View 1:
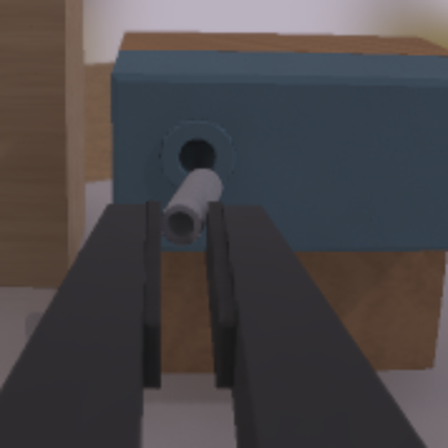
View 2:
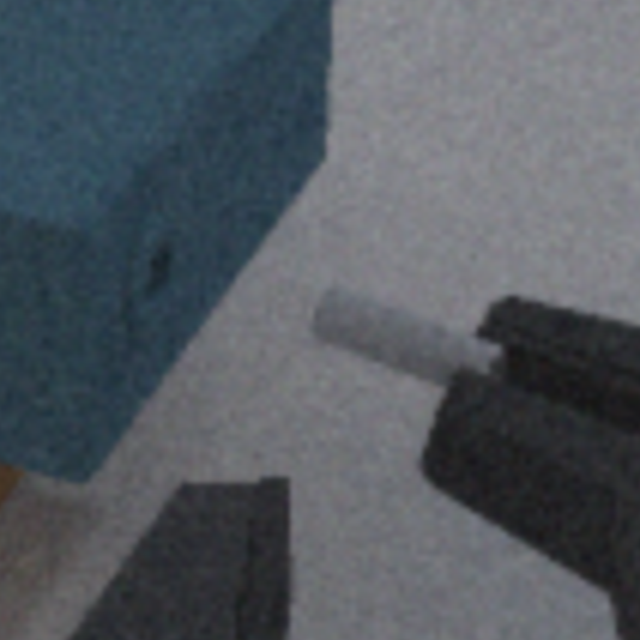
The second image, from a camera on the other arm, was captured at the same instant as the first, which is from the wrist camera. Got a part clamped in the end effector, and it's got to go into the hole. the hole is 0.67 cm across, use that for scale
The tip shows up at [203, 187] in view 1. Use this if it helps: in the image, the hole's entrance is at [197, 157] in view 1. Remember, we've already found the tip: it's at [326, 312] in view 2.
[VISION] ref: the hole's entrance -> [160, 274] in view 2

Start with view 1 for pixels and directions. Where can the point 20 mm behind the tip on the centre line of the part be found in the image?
[180, 224]

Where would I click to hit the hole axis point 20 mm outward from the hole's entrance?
[202, 188]

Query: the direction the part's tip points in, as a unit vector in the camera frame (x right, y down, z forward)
[0.20, -0.24, 0.95]

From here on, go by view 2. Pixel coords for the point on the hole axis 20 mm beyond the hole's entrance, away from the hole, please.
[332, 315]

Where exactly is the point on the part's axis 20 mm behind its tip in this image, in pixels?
[493, 376]

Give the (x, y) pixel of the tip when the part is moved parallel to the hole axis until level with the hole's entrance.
[160, 273]

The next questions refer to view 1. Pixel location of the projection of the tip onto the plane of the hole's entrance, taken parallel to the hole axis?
[198, 157]

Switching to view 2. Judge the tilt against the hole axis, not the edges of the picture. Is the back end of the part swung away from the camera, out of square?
No

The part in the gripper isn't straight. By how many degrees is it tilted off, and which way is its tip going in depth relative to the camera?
10°, tip away from the camera

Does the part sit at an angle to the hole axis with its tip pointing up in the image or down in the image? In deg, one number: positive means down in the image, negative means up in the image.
-7

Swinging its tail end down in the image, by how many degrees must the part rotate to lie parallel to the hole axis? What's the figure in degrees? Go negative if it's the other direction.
-7
